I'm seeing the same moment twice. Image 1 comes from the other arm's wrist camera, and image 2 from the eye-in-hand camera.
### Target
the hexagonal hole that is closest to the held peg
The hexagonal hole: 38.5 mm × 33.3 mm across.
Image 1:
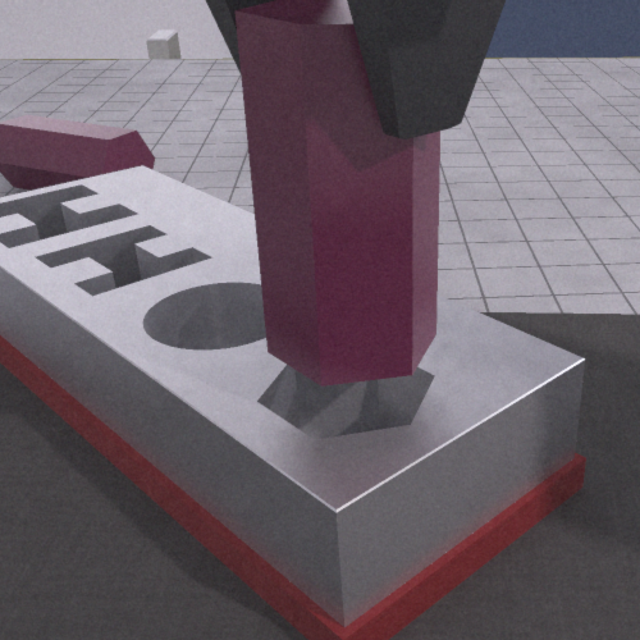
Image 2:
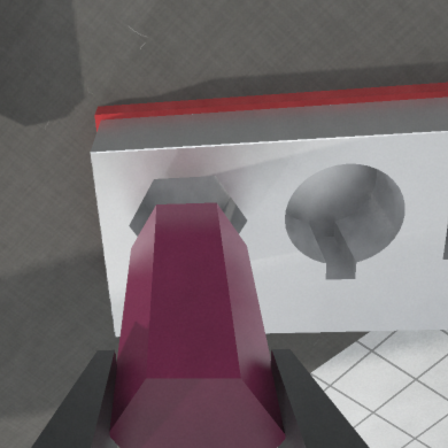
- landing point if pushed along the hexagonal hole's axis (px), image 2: (187, 229)
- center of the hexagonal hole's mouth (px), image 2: (187, 223)
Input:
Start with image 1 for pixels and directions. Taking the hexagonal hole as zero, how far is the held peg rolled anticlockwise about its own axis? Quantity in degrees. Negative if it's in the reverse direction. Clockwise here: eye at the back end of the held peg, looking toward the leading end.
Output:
-1
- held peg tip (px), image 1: (354, 343)
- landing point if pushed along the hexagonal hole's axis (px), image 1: (356, 384)
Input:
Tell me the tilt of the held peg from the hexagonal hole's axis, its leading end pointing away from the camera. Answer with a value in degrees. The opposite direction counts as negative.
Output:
0
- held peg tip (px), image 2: (188, 247)
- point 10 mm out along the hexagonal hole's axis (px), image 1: (346, 347)
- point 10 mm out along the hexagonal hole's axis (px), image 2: (188, 240)
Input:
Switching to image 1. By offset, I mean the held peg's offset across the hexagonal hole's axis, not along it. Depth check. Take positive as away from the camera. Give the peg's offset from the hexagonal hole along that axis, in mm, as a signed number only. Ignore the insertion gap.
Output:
+1
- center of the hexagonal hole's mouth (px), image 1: (348, 388)
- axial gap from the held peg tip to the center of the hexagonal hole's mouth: 10 mm
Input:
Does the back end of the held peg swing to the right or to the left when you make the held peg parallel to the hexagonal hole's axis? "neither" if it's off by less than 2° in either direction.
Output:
neither
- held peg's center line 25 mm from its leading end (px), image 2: (190, 301)
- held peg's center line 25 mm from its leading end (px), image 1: (350, 230)
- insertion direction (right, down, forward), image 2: [0.08, -0.38, 0.92]
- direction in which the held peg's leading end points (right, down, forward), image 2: [0.08, -0.40, 0.91]
